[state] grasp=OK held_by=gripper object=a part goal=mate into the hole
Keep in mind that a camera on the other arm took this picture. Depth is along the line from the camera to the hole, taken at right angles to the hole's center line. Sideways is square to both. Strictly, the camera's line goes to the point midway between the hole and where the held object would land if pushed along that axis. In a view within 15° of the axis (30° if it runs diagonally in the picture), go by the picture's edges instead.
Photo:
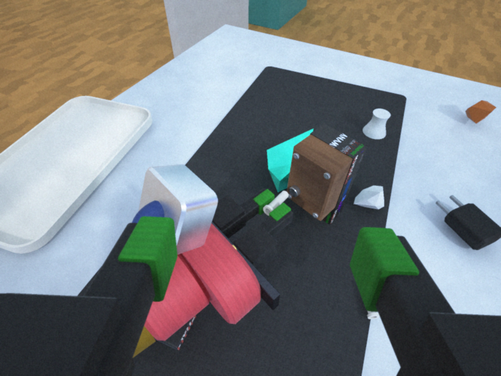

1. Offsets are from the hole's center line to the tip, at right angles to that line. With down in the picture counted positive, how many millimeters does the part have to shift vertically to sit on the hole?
3 mm
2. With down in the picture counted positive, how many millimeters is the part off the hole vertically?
-3 mm
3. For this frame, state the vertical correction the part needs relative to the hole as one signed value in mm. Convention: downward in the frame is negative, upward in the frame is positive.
-3 mm
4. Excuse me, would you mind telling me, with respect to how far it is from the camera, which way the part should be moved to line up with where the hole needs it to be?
Farther from the camera
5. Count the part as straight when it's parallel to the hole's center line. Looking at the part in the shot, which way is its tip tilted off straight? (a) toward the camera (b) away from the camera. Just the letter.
b
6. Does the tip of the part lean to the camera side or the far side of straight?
It leans to the far side, by 11°.
